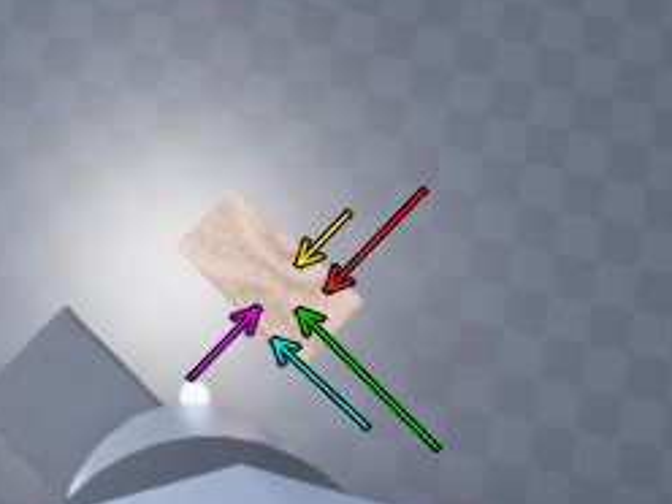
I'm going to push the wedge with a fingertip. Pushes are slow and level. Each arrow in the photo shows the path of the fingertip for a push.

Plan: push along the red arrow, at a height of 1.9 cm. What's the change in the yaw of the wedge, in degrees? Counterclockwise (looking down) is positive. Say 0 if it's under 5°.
-17
